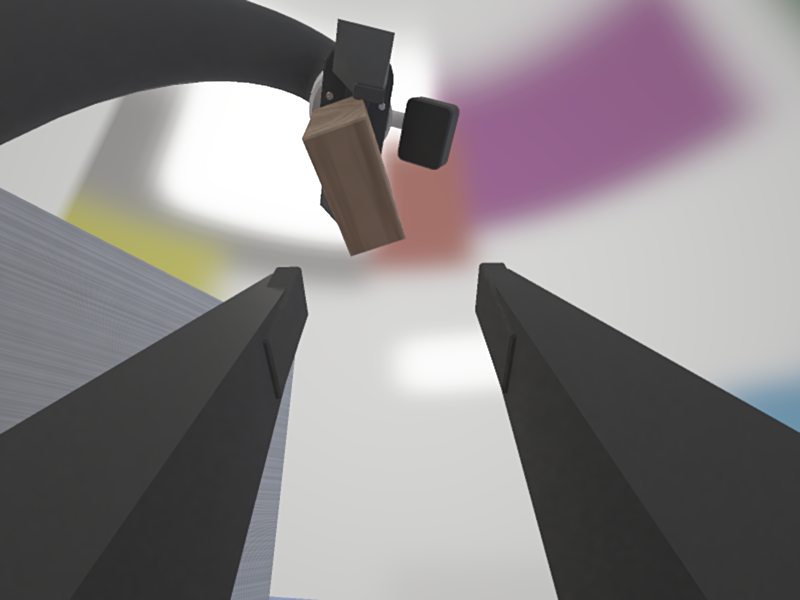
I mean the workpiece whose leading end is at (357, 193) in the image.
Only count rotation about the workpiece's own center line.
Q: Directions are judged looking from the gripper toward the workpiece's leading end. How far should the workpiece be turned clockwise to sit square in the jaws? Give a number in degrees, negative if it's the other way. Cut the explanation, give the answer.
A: -28

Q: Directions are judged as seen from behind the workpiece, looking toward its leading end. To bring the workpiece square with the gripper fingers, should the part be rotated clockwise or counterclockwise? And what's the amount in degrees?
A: 28 deg counterclockwise

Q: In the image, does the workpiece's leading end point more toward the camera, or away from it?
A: toward

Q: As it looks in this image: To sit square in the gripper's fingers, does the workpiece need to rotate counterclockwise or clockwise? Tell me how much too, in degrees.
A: 28 deg clockwise
